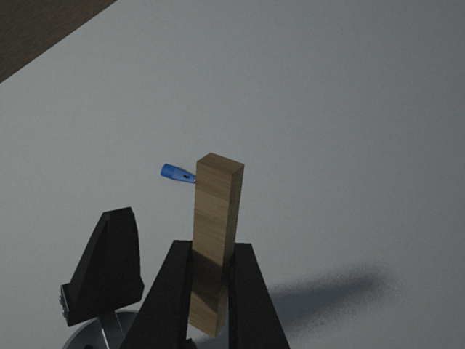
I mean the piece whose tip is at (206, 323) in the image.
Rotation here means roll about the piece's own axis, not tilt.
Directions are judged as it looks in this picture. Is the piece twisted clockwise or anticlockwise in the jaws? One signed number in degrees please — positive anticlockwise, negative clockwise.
-30
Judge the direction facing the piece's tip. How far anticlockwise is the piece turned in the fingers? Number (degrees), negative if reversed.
30
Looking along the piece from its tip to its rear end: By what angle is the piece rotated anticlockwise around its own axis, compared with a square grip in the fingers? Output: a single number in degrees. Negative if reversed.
30
